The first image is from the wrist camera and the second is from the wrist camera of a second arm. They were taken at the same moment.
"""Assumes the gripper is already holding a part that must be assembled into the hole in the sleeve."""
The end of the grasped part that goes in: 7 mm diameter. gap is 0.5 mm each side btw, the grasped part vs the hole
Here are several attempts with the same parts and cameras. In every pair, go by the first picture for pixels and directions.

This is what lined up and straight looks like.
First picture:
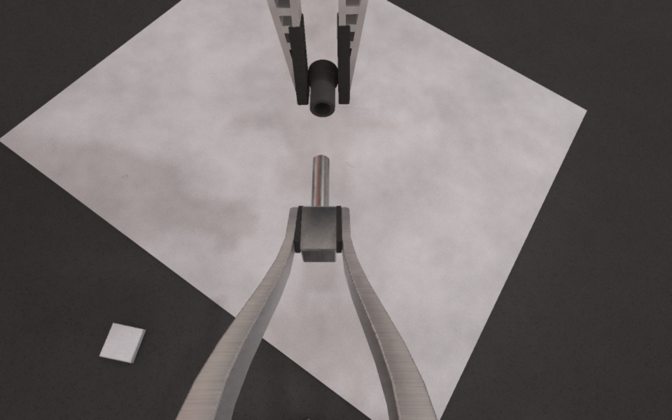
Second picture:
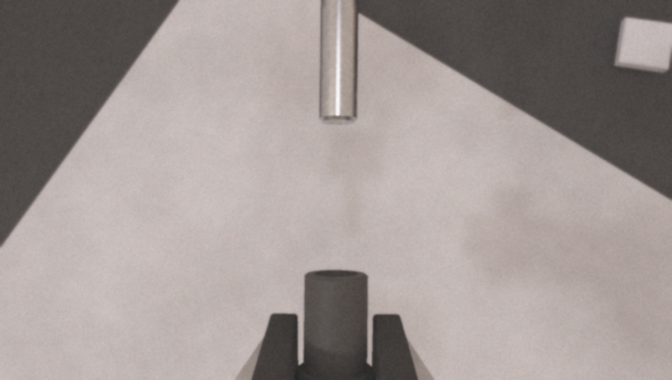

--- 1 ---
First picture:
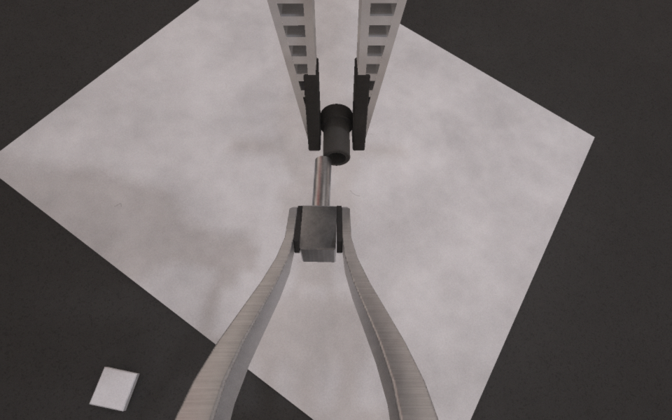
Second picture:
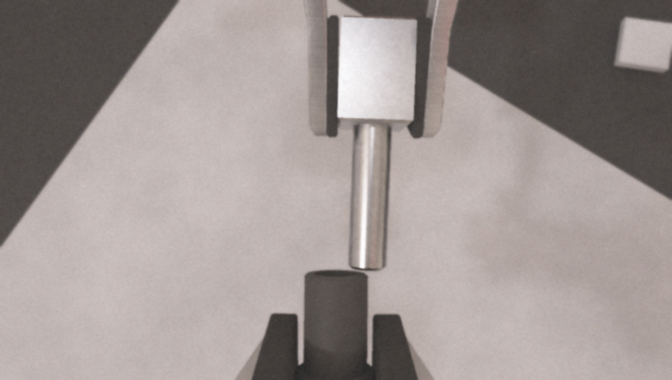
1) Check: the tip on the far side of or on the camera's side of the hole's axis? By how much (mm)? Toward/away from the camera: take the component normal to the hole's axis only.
0.3 mm to the camera's side
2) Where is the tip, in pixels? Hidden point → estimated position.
x=323, y=159

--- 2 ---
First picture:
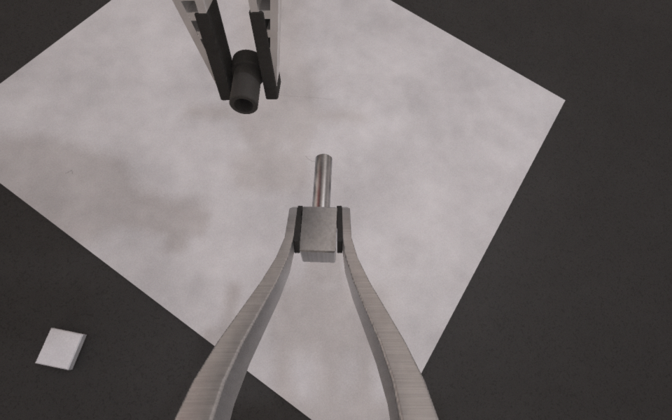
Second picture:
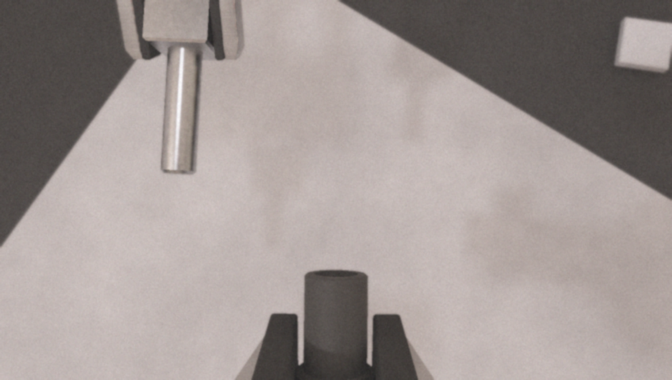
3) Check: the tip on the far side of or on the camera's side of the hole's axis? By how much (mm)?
4.7 mm to the far side
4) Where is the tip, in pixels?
x=323, y=157

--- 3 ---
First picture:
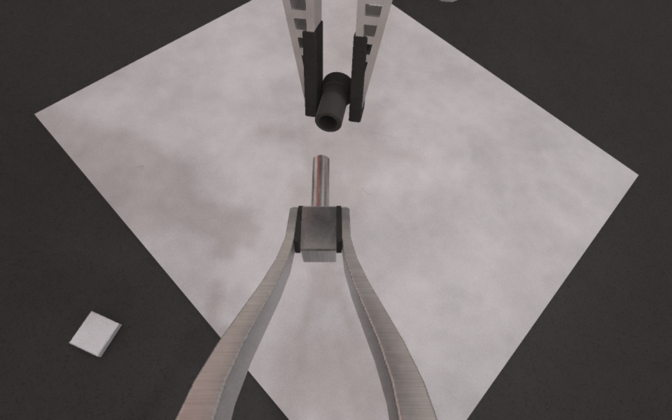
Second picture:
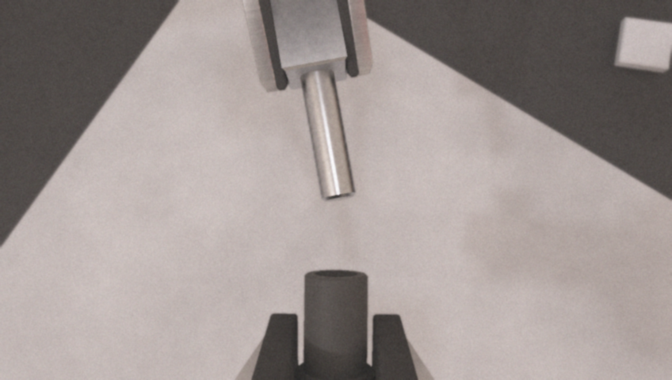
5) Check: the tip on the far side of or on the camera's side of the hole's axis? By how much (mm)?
7.4 mm to the far side
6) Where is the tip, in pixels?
x=321, y=158
